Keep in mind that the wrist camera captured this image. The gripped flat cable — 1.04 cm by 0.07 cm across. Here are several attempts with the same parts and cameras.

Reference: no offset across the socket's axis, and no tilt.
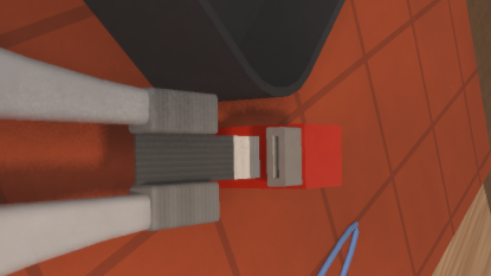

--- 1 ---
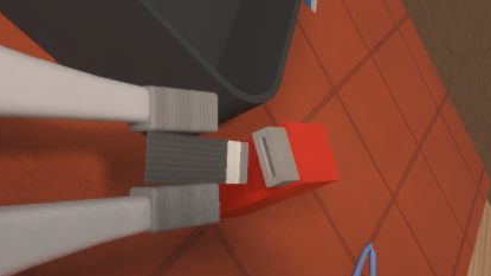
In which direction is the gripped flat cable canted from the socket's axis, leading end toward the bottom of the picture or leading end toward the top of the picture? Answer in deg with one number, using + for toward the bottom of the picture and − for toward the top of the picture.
3
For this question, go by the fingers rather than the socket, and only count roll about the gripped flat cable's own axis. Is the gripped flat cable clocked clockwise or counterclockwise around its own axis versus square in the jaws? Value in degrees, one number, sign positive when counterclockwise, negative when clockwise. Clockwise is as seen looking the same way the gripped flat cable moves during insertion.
-3
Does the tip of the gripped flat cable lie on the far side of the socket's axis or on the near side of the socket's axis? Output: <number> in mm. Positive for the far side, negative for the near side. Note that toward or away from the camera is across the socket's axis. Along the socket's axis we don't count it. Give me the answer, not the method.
-0.8

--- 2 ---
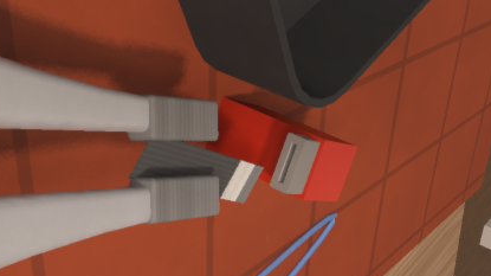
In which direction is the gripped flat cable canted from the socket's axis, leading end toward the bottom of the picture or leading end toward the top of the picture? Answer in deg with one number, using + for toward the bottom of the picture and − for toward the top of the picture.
6
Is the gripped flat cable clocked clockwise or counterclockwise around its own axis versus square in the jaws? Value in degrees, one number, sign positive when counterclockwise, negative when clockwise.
-29
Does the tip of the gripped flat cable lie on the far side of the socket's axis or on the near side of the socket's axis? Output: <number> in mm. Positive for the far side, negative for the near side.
2.4

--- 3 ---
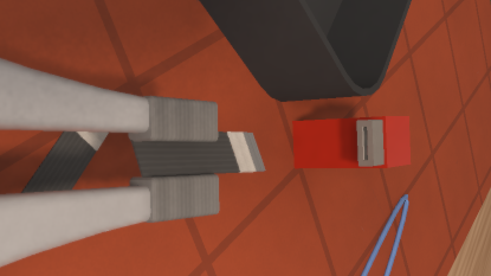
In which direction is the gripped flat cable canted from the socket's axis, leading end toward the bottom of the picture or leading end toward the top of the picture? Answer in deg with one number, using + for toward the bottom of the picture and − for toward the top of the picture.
2
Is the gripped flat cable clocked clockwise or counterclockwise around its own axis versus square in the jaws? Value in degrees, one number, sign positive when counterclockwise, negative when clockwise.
22
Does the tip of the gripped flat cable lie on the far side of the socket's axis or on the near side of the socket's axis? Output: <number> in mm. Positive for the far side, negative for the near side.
-2.2

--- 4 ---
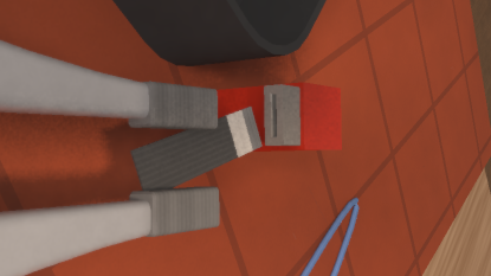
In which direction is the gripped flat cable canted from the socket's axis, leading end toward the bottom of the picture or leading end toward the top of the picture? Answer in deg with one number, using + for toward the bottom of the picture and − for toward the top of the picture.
-16
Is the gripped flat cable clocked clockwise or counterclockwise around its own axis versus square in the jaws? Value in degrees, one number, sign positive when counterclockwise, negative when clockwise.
6
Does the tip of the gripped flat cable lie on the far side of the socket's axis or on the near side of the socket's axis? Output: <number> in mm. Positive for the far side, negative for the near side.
2.0

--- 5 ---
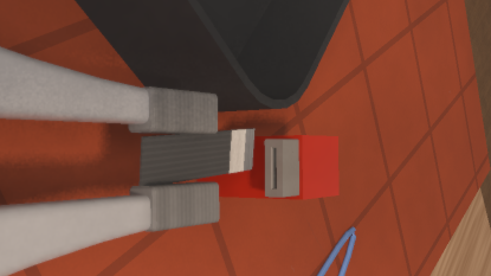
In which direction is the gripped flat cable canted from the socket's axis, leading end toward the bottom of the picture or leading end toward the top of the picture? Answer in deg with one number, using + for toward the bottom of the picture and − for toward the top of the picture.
-4
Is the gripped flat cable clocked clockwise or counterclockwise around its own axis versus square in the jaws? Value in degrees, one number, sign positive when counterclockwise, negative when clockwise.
-8
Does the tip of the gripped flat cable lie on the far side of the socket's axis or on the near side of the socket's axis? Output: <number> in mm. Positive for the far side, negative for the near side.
-0.9

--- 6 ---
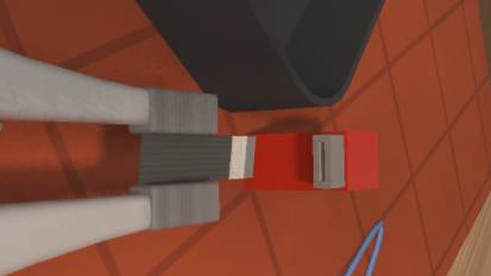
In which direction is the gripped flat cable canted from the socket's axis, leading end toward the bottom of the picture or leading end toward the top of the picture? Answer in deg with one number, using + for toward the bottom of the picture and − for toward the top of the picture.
0
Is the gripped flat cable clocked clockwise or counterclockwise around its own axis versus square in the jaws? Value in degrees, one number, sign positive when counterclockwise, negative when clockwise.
-7
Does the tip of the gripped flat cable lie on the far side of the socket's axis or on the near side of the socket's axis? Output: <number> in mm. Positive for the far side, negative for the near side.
3.3

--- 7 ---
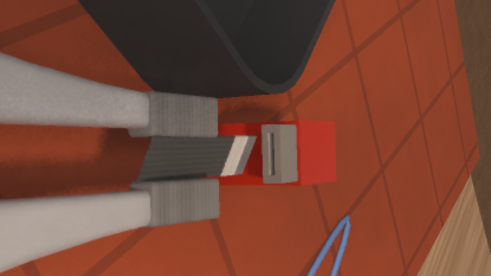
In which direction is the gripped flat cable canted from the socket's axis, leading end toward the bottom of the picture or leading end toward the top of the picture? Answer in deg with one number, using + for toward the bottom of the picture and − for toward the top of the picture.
0
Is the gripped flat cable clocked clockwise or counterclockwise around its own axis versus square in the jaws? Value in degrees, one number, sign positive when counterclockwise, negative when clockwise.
-26
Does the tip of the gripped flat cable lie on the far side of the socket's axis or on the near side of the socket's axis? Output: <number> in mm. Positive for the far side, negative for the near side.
1.7
